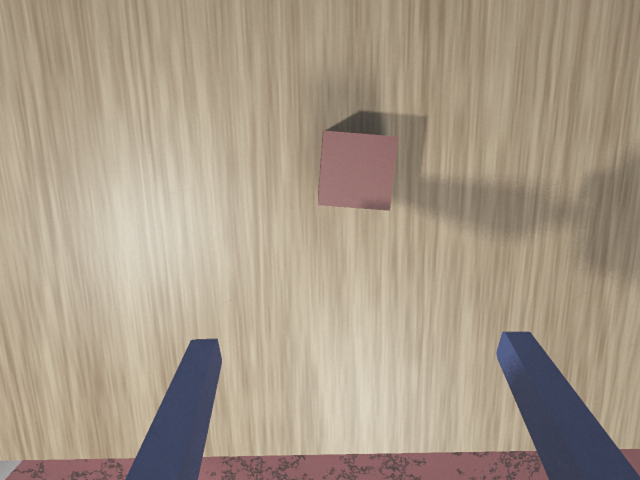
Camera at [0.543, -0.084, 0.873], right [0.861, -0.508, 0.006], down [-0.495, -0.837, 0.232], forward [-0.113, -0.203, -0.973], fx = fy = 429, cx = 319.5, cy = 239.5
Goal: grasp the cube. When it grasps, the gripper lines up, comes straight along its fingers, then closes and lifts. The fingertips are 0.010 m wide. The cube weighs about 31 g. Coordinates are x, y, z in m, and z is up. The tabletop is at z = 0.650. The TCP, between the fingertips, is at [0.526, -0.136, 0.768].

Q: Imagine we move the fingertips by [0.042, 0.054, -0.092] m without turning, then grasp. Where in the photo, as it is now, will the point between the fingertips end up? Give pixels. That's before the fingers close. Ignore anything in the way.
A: [363, 105]

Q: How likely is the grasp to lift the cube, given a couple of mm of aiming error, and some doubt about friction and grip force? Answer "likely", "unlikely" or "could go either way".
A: unlikely
